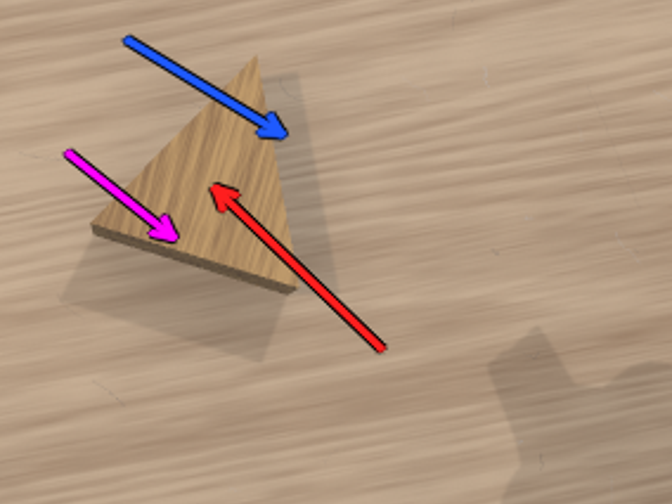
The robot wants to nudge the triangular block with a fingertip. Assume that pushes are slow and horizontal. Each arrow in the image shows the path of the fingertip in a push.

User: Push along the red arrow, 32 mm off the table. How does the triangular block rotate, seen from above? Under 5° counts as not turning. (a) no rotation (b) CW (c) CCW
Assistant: b
